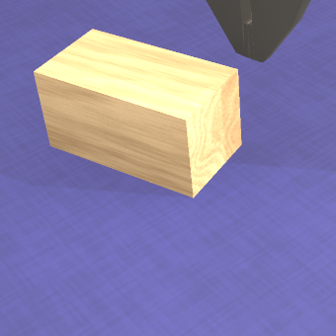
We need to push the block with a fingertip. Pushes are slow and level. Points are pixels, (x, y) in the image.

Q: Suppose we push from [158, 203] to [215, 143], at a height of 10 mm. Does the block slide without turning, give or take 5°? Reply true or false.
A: false
